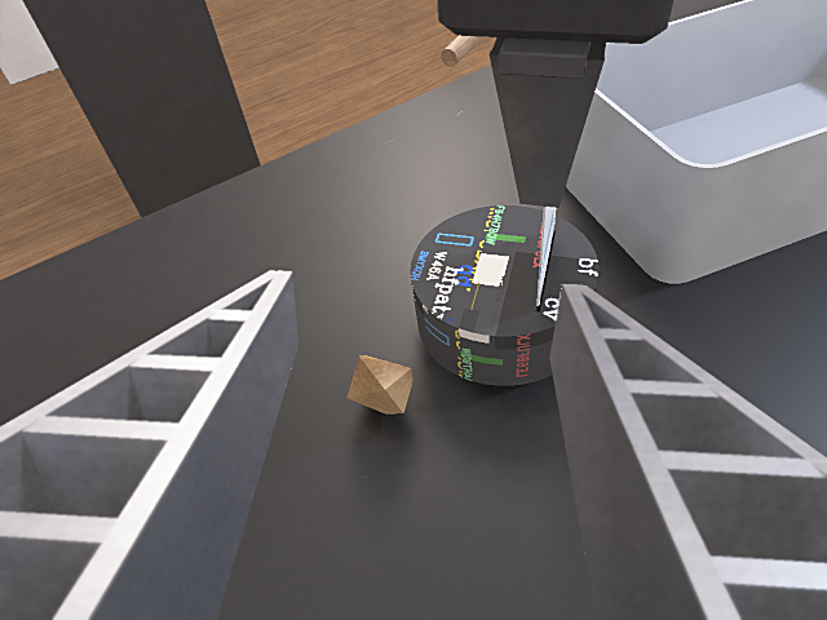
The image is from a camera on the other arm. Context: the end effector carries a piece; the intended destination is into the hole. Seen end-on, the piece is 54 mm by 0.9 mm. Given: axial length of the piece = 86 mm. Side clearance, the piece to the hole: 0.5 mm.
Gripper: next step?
It's lined up and straight, so guide it straight in.
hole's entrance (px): [546, 268]
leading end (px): [546, 264]
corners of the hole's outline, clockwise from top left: [551, 230], [555, 231], [539, 311], [535, 310]
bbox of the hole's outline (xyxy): [535, 230, 555, 311]
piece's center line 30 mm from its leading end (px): [549, 215]
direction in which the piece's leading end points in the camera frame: [0.11, 0.66, 0.74]
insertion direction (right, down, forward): [0.11, 0.66, 0.74]
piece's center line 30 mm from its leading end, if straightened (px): [549, 215]
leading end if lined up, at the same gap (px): [546, 264]
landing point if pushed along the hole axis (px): [545, 268]
